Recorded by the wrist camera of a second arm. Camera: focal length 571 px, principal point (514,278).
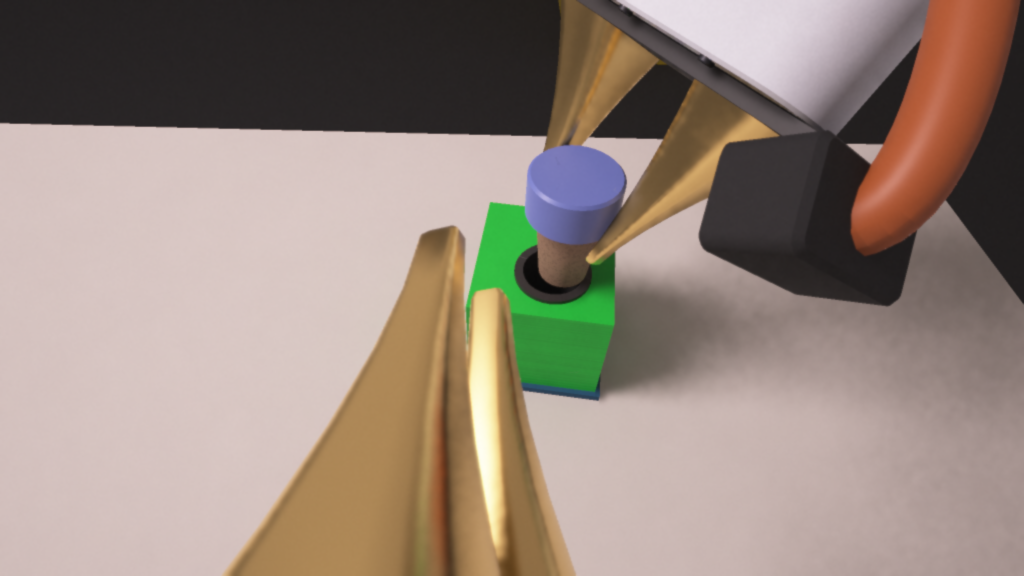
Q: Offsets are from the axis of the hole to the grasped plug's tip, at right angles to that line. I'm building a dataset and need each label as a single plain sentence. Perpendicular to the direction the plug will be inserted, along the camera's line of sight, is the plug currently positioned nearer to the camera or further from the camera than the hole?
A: It is positioned further from the camera.

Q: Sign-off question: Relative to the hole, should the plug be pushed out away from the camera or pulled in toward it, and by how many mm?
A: In toward the camera, 1.5 mm

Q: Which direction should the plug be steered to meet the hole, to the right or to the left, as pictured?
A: It should be steered to the left.
